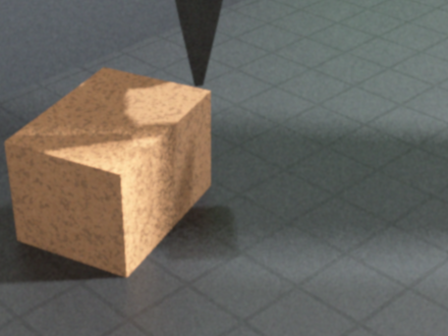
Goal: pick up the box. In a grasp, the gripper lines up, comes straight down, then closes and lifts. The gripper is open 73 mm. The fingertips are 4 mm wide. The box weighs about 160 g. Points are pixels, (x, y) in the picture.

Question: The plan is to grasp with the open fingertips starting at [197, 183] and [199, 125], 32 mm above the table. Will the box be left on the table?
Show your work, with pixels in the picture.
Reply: Way in: clear.
The fingers overlap it by 41 mm from their tips.
They meet a corner or a slope.
That's too steep for friction to hold.
Answer: Yes
